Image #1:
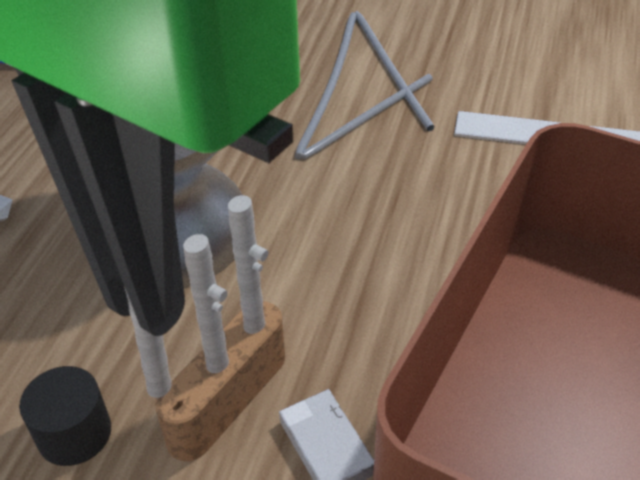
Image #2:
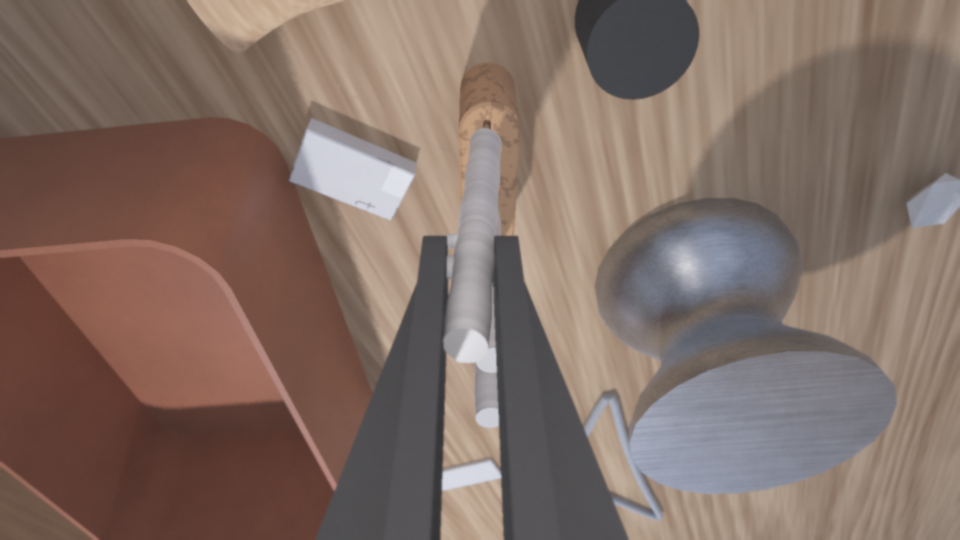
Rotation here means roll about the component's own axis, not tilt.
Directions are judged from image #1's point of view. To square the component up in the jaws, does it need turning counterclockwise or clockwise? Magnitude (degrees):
Clockwise, 13°

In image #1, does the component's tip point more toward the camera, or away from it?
Away

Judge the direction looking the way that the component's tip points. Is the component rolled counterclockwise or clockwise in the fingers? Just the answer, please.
Counterclockwise
